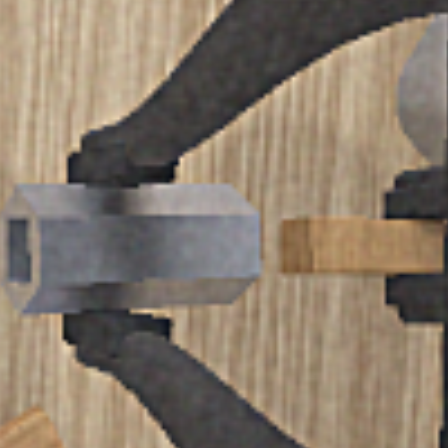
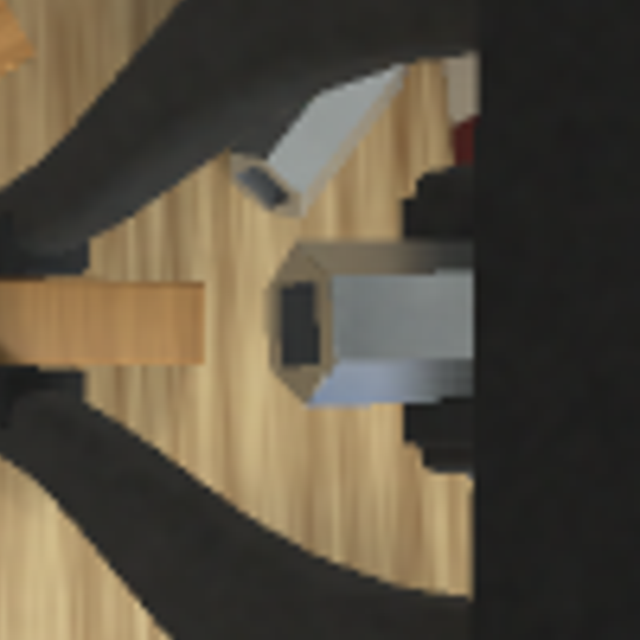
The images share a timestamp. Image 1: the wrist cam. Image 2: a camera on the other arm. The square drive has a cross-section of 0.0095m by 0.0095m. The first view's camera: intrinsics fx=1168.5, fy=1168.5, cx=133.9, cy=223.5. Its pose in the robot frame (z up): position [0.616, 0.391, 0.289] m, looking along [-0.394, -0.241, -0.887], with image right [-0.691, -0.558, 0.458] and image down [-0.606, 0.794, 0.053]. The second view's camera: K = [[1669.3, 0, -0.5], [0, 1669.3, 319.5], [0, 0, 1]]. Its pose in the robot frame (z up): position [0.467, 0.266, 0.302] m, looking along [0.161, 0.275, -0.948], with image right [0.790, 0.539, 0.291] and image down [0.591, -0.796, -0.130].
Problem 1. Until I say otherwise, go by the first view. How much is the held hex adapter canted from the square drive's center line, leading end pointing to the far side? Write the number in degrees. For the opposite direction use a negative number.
0
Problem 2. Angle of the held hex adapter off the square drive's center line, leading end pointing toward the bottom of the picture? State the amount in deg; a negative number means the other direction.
-2
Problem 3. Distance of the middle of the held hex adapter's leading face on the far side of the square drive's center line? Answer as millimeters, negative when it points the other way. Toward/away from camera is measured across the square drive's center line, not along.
-1.4
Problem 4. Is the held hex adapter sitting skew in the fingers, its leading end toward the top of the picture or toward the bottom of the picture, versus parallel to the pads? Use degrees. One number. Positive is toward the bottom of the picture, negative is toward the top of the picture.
-3
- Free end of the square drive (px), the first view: (295, 246)
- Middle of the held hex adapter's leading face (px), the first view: (233, 244)
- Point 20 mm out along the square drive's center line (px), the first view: (194, 244)
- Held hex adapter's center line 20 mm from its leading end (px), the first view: (125, 247)
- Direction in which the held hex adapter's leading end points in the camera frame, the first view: [0.89, -0.02, 0.45]
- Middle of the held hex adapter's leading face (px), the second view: (298, 324)
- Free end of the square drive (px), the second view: (188, 323)
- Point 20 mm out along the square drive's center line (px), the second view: (342, 324)
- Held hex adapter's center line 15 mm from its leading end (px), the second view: (410, 320)
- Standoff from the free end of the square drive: 13.4 mm
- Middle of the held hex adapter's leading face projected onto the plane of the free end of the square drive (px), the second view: (193, 323)
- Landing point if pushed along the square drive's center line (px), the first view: (300, 245)
